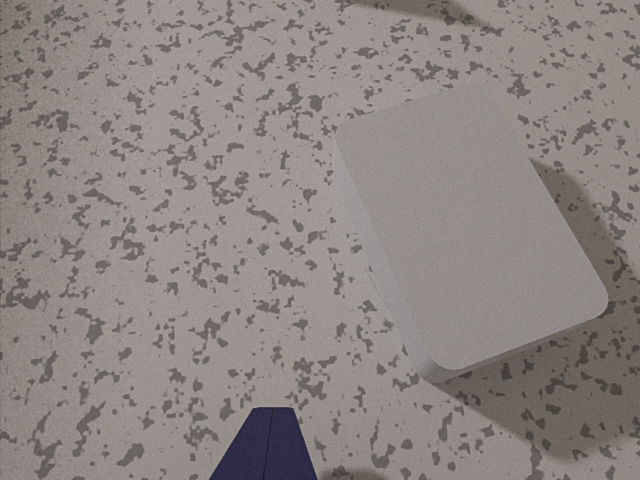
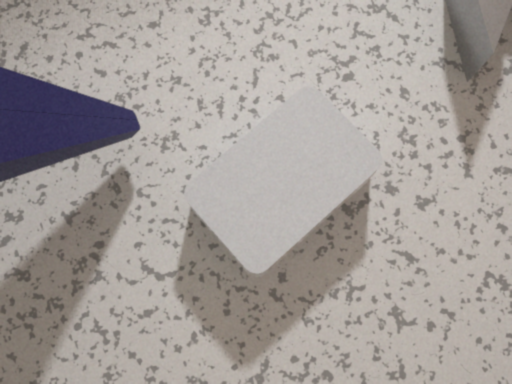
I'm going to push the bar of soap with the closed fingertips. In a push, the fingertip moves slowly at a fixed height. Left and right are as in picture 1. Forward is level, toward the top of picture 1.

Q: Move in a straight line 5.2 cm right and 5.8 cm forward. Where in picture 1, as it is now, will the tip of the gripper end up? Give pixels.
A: [451, 216]

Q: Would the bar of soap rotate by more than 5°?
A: No
